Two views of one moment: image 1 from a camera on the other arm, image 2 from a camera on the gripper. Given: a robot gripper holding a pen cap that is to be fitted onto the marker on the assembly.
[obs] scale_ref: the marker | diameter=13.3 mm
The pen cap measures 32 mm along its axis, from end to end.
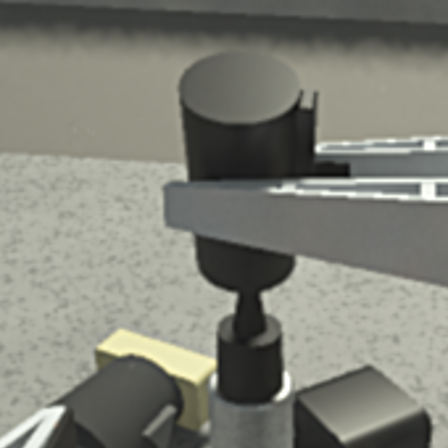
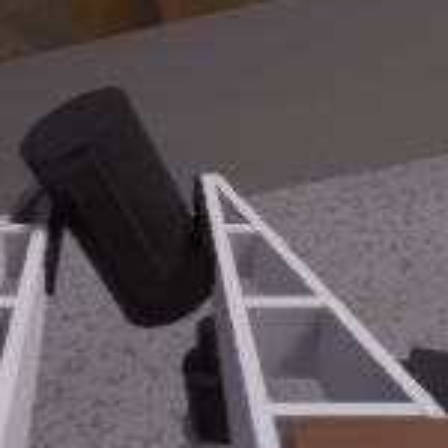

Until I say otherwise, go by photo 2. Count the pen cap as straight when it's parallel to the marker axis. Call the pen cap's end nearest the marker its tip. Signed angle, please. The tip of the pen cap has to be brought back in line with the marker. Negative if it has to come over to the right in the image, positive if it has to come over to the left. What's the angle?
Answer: 15°

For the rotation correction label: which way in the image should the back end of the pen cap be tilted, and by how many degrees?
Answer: Right, 15°

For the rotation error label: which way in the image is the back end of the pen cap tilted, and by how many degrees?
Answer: Left, 15°

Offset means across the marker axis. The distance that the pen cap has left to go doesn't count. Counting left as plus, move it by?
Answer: -4.8 mm

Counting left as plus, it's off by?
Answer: 4.8 mm

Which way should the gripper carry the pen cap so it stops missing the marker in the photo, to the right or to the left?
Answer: It should carry it to the right.
